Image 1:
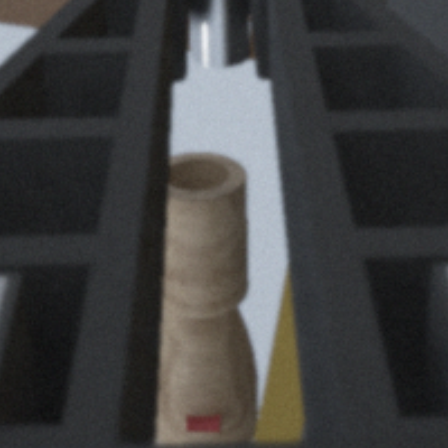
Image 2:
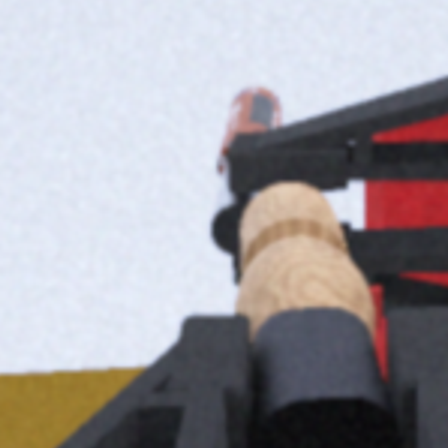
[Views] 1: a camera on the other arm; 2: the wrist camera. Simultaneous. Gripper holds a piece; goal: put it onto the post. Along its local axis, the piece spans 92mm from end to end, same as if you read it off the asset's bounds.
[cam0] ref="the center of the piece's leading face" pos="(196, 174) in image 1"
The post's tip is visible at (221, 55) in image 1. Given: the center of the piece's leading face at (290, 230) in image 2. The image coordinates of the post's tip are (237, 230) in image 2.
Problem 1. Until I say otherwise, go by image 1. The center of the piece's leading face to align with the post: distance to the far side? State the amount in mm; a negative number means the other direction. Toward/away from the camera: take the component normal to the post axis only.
9.9
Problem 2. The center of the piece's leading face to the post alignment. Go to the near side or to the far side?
Far side
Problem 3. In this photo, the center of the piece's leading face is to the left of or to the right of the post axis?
Left
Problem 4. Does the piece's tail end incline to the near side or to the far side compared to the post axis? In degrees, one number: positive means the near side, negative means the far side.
3.1
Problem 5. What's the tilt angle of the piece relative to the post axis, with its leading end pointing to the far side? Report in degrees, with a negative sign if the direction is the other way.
3.1
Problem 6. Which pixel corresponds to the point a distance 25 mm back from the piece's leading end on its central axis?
(201, 304)
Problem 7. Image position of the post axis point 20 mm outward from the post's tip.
(223, 159)
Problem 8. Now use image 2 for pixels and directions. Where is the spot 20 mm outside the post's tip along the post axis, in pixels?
(231, 263)
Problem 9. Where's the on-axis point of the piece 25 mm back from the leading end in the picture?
(297, 276)
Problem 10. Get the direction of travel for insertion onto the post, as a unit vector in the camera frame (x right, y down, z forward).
[0.01, -0.38, 0.92]
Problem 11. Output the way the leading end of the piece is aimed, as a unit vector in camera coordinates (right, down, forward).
[-0.04, -0.38, 0.92]
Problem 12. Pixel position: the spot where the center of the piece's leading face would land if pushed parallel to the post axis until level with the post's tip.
(290, 204)
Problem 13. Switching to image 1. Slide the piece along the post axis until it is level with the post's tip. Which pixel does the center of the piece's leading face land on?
(193, 82)
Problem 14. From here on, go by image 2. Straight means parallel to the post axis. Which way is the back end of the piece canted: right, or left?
It's canted right.
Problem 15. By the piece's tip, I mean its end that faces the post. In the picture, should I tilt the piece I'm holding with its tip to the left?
No
